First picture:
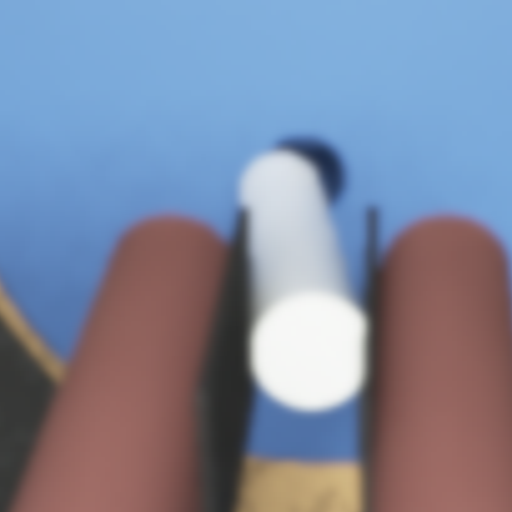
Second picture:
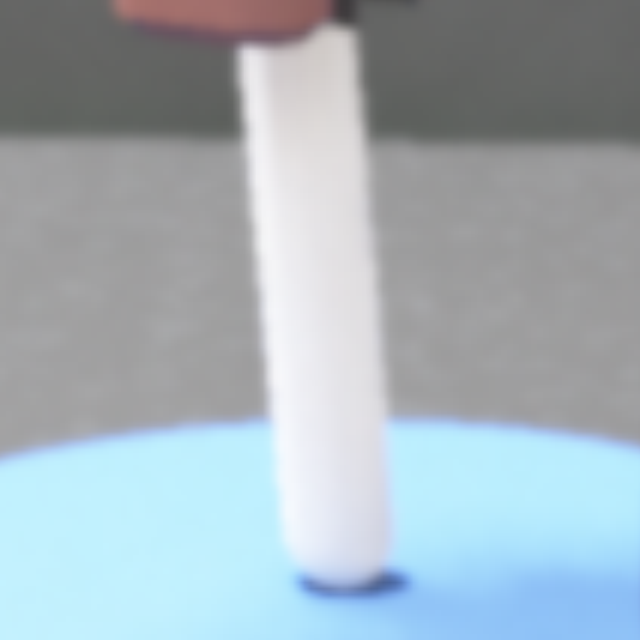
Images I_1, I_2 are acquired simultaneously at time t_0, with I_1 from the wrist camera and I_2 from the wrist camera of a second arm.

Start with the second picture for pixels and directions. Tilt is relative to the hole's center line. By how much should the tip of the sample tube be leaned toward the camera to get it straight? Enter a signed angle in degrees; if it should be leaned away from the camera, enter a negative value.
-7°
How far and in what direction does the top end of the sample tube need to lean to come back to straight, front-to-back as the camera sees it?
7° toward the camera
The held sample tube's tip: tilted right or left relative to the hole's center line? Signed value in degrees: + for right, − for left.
+3
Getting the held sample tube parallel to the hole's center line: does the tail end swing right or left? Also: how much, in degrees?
Right, 3°
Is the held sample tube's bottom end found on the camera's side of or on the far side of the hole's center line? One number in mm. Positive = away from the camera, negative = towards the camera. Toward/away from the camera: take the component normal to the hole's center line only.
-2.5
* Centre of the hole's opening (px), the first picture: (302, 179)
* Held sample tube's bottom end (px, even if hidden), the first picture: (278, 184)
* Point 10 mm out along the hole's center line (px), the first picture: (301, 210)
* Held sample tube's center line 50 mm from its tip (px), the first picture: (307, 326)
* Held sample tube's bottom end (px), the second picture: (346, 585)
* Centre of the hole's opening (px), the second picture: (356, 578)
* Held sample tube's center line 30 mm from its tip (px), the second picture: (311, 196)
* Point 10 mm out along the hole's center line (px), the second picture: (352, 453)
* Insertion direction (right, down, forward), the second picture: [0.03, 0.97, 0.22]
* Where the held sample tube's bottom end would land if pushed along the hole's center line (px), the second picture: (346, 588)
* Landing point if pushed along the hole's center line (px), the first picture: (278, 183)
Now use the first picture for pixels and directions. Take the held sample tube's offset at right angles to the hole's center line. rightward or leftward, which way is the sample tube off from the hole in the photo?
leftward
